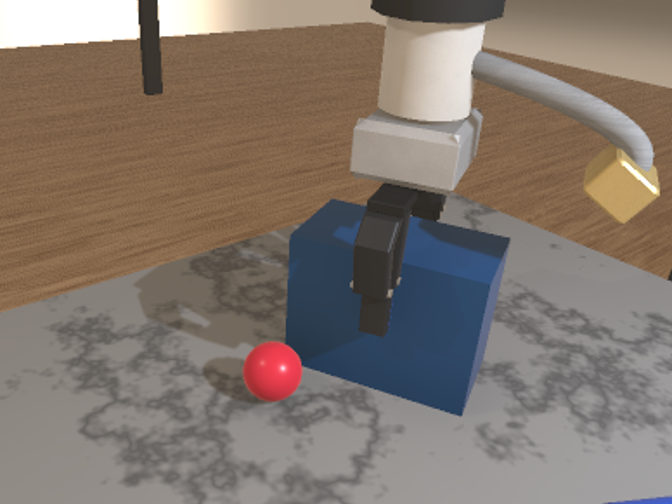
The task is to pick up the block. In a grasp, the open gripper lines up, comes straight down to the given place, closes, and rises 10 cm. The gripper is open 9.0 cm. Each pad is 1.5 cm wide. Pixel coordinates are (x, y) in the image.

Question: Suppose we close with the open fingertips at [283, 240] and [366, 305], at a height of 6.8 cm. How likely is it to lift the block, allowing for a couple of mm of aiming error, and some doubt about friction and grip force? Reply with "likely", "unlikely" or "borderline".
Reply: unlikely
